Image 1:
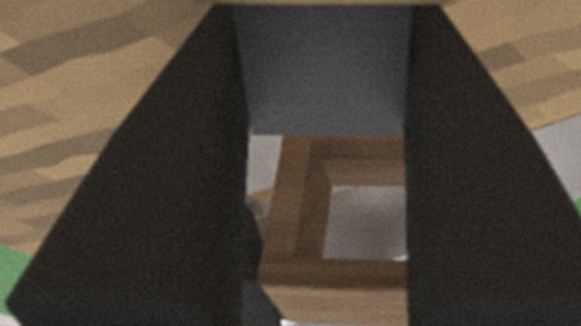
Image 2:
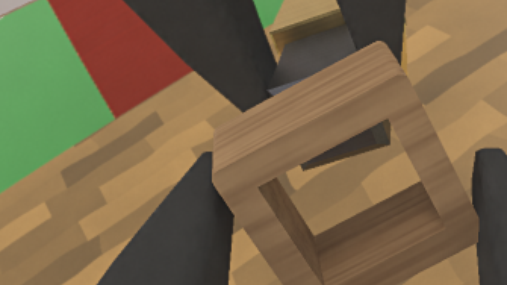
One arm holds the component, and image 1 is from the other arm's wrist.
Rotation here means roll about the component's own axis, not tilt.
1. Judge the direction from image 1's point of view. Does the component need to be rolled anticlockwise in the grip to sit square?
Yes

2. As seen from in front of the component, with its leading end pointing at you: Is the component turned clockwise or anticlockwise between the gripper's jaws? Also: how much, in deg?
Clockwise, 26 degrees
